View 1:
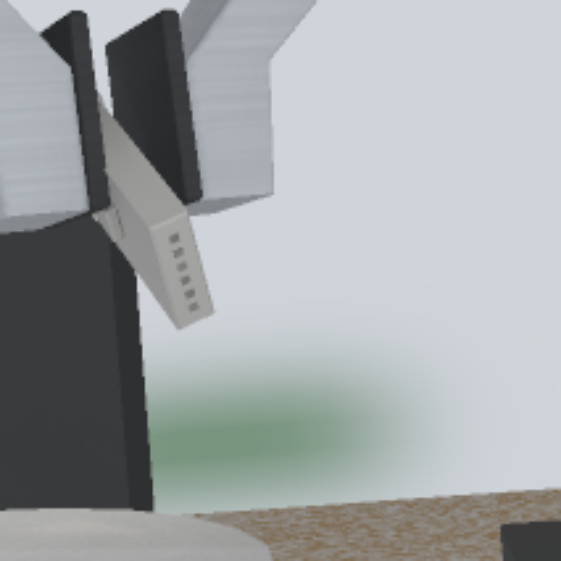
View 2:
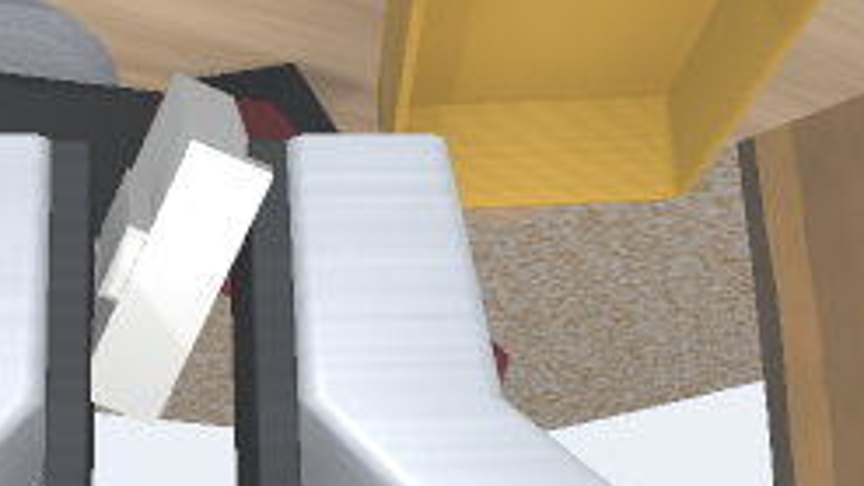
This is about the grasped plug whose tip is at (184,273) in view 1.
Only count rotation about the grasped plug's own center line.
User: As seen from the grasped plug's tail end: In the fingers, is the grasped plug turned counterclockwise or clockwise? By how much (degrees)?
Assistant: Clockwise, 23 degrees
